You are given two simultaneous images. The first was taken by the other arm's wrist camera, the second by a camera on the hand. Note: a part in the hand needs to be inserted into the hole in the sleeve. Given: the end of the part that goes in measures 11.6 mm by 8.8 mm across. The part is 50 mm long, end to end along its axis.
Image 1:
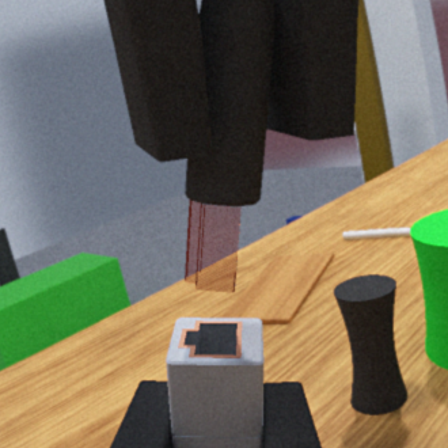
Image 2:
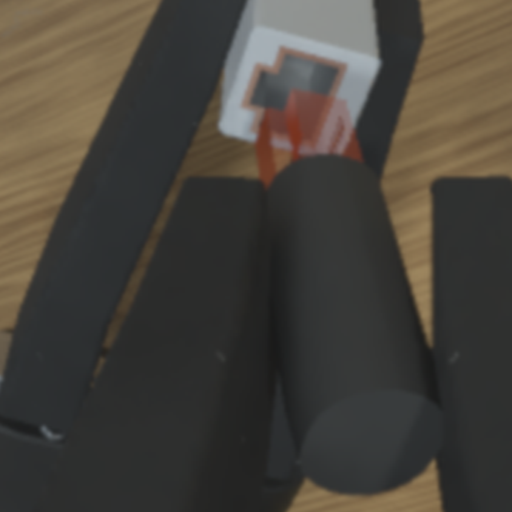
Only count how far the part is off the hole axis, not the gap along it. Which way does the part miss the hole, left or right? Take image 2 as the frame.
right
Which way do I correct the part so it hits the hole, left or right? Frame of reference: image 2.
left
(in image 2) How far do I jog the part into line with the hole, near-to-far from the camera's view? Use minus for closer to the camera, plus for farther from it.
+2.1 mm
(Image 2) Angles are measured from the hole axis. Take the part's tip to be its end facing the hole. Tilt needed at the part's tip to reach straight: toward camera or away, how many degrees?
Toward, 3°
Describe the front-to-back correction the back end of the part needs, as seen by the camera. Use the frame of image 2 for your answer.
Leaning away from the camera
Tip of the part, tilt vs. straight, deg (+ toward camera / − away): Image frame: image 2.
-3°
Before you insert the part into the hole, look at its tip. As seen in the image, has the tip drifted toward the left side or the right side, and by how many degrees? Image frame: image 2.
The left side, 6 degrees
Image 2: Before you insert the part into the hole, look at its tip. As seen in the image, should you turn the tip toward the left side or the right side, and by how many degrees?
The right side, 6 degrees
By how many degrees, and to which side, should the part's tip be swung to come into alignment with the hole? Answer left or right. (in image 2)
6 degrees, right
